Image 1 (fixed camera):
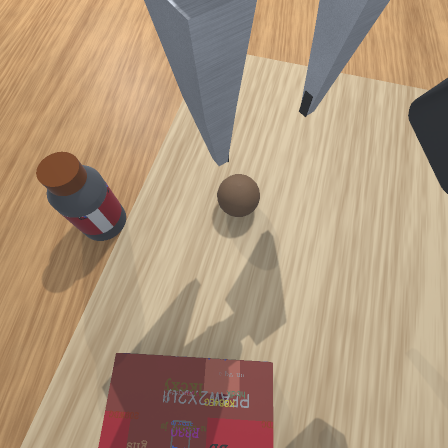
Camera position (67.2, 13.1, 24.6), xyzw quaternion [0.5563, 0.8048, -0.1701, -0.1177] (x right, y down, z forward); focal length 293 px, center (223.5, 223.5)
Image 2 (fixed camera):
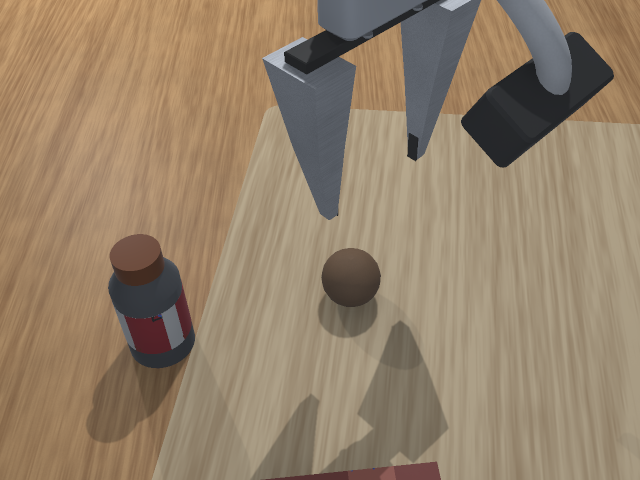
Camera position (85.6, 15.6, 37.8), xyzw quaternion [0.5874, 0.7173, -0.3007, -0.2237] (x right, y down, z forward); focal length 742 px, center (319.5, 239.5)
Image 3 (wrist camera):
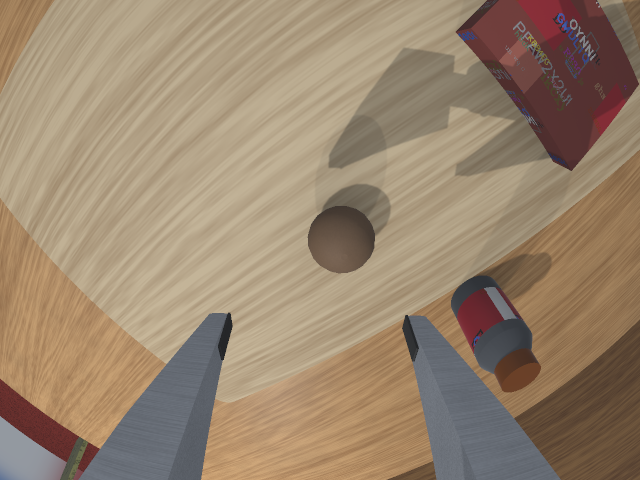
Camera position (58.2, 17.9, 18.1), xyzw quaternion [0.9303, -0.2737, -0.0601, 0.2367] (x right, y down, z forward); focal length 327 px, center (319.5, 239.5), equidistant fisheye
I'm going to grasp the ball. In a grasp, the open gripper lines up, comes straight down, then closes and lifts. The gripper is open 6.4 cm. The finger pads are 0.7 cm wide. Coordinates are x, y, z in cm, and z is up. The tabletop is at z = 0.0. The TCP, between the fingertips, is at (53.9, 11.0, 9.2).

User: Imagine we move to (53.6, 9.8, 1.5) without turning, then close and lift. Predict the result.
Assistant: It's held firmly, and lifts cleanly.
